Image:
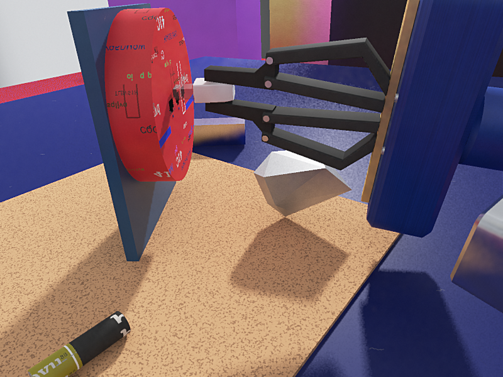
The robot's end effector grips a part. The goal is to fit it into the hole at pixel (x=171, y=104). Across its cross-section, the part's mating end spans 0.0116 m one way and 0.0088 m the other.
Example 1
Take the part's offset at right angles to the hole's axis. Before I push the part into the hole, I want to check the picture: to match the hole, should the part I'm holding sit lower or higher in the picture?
lower
